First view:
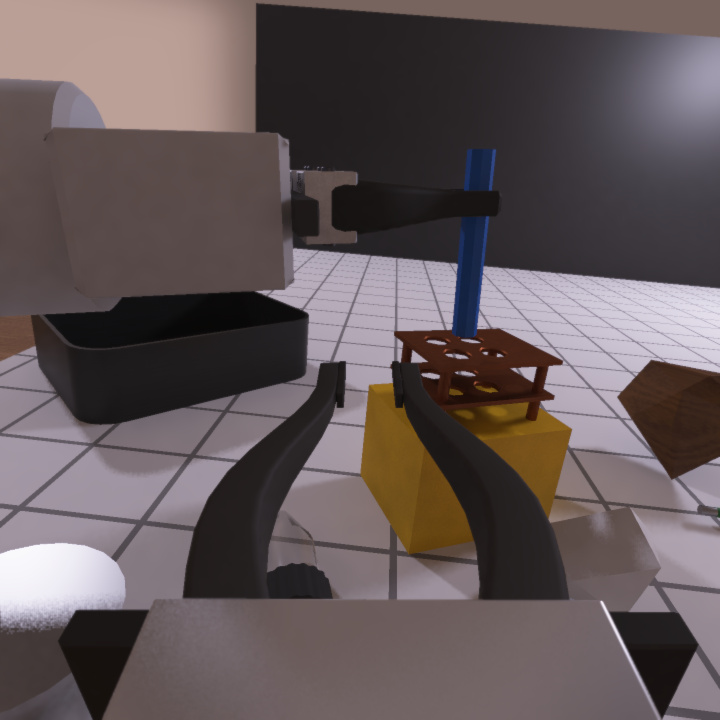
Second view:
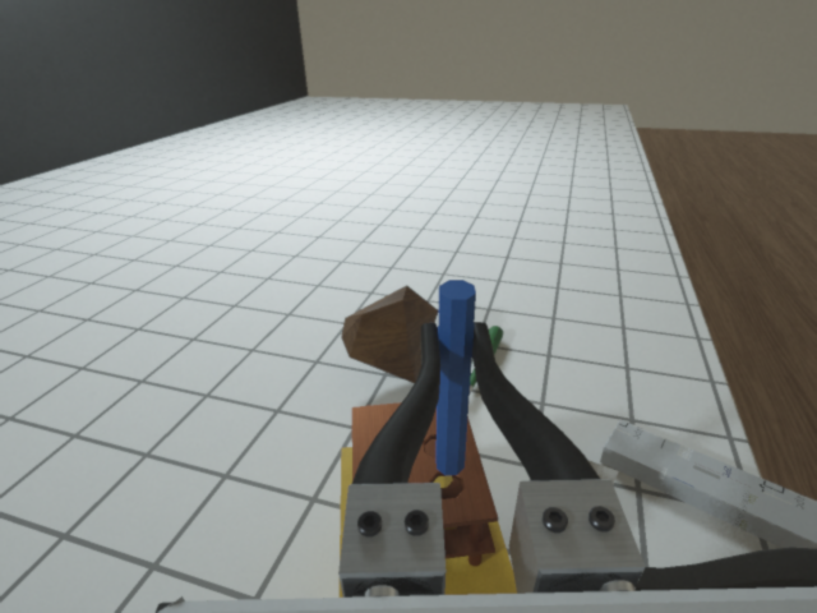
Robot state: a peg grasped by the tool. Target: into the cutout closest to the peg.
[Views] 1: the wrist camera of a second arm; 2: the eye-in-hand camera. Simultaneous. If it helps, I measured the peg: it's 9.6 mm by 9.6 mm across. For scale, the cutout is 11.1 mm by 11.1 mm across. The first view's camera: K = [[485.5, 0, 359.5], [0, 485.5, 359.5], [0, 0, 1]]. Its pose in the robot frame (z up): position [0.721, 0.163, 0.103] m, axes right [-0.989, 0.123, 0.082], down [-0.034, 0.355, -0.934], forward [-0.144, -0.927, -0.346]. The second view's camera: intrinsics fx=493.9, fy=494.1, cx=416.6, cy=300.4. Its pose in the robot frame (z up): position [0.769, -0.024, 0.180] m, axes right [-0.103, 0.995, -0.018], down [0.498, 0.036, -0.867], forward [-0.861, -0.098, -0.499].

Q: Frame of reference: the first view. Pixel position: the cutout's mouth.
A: (457, 353)
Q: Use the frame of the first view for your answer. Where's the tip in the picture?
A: (464, 333)
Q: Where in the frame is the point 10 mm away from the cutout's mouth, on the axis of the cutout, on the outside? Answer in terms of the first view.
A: (461, 331)
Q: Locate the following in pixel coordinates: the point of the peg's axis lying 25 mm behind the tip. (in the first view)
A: (469, 275)
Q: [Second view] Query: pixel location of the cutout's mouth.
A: (447, 484)
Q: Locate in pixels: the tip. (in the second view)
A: (450, 463)
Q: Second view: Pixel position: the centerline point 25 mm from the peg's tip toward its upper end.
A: (452, 413)
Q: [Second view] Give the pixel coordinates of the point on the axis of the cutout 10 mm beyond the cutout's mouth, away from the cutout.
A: (447, 464)
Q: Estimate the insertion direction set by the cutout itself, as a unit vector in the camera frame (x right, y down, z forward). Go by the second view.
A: [0.02, 0.87, 0.50]
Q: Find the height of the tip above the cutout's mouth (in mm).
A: 9.3
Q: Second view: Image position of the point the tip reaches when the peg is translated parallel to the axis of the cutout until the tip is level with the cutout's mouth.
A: (449, 481)
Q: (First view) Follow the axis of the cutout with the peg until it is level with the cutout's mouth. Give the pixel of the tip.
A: (460, 354)
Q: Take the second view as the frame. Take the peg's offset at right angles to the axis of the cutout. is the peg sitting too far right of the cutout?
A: yes
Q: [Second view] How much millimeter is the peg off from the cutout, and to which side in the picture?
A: 0.9 mm to the right
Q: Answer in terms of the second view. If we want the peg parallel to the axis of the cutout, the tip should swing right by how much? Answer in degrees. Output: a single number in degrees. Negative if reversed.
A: 1
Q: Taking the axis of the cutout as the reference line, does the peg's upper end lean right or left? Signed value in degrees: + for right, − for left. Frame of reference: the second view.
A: 1
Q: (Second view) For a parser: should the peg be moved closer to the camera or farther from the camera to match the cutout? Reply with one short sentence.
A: It should be moved closer to the camera.
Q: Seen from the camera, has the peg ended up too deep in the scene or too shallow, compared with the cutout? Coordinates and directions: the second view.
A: Too deep
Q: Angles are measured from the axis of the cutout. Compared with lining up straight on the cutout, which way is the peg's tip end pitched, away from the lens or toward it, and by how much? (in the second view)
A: Away from the lens, 4°
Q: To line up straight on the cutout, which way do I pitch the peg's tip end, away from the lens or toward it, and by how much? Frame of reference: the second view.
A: Toward the lens, 4°
